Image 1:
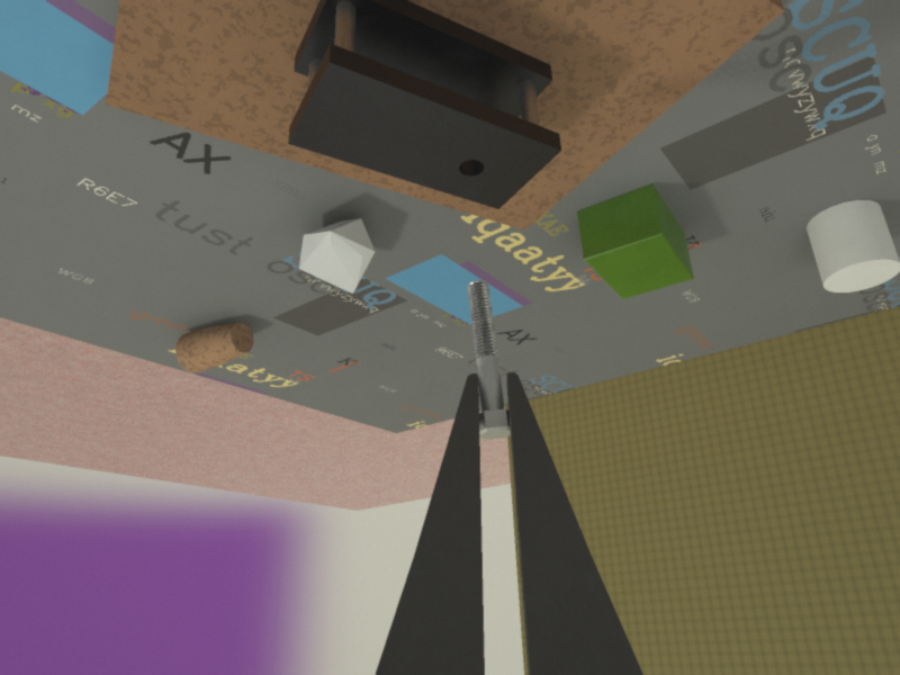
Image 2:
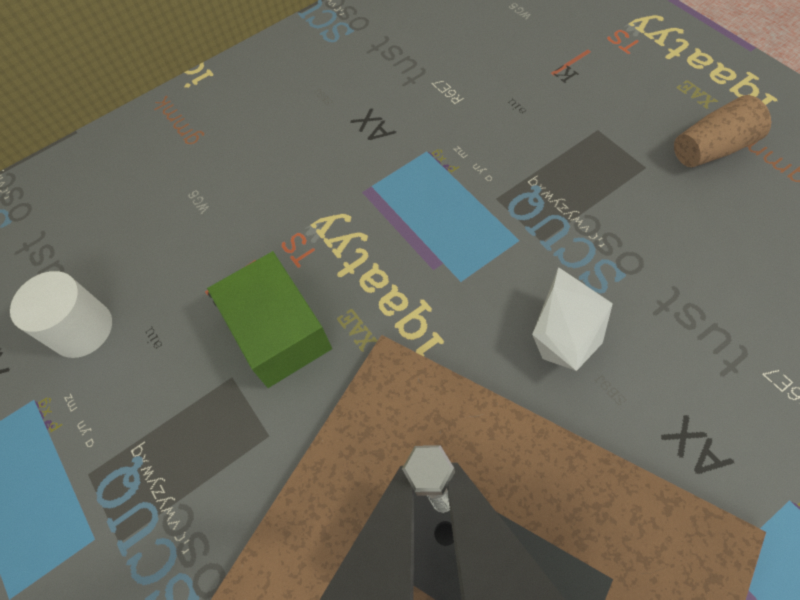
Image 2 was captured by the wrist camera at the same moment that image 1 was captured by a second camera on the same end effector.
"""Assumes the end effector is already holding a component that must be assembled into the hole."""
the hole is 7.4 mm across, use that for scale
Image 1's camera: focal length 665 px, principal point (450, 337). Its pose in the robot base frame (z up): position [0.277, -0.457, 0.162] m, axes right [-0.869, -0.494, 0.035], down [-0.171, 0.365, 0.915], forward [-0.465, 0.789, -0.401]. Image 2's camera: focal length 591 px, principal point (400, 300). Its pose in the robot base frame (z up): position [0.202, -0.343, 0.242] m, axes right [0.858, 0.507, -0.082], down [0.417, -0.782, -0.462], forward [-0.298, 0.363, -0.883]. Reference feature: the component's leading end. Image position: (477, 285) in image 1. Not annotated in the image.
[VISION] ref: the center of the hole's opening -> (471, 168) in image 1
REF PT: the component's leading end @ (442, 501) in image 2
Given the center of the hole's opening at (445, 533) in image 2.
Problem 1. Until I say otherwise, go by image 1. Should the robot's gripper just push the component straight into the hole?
Not yet. Tilt the component's tail end 3 deg left, pivoting on its tip. Move the component 4.2 mm toward the camera. Then push it straight in.
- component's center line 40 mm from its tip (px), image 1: (495, 425)
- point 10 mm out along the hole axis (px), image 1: (473, 196)
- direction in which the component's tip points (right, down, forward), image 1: [-0.09, -0.91, 0.40]
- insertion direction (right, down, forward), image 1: [-0.03, -0.92, 0.40]
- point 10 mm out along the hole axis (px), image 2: (445, 529)
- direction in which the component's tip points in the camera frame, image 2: [0.14, 0.46, 0.88]
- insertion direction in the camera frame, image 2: [0.08, 0.46, 0.88]
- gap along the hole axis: 36.3 mm
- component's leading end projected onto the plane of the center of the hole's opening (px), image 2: (444, 519)
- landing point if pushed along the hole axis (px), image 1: (471, 177)
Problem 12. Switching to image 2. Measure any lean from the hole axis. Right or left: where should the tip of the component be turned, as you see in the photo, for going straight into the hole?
left
